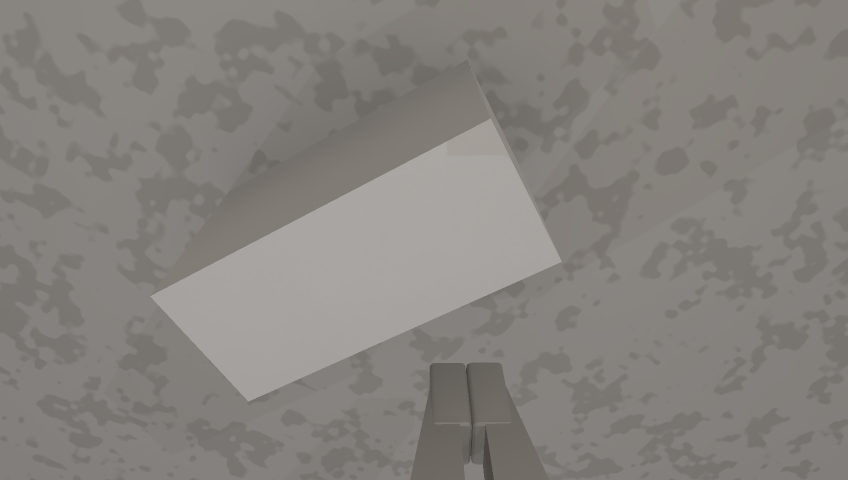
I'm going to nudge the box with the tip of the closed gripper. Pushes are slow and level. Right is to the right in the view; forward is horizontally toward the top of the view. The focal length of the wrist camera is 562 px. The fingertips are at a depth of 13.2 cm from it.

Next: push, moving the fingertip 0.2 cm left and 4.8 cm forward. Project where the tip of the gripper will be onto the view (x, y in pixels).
(465, 195)

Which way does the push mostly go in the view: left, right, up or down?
up

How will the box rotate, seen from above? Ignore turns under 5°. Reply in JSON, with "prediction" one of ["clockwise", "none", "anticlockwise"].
{"prediction": "anticlockwise"}
